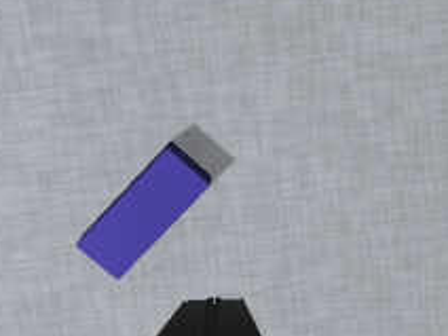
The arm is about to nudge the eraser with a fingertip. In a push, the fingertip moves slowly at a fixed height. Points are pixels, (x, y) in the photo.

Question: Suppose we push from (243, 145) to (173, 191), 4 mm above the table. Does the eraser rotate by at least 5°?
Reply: No.

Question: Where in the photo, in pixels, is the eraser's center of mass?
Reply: (144, 210)

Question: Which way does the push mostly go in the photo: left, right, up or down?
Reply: left
